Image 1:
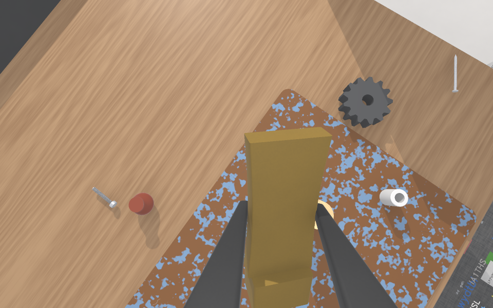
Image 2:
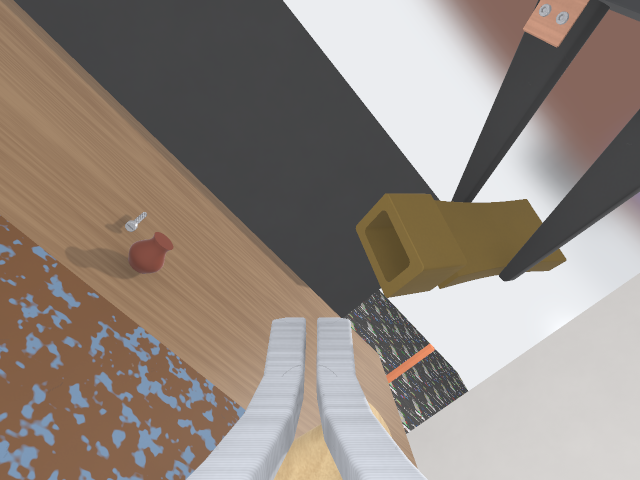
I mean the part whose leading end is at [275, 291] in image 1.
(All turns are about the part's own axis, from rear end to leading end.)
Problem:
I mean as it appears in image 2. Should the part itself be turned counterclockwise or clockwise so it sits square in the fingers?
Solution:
counterclockwise
